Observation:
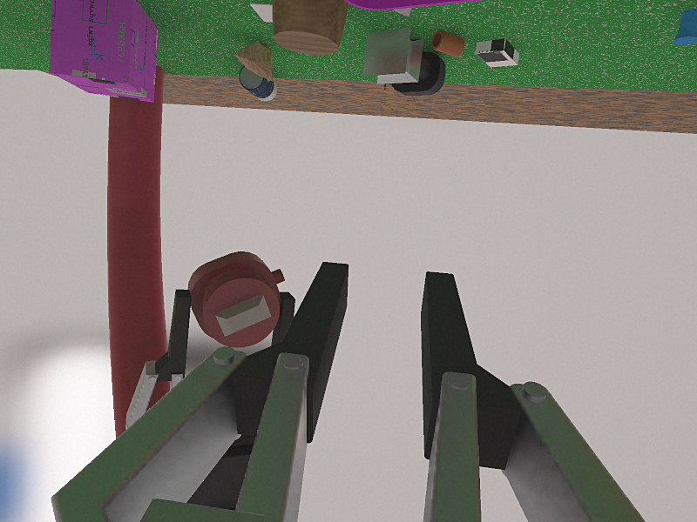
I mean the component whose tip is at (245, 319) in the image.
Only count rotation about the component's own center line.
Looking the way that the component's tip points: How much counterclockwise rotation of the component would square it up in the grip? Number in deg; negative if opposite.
26
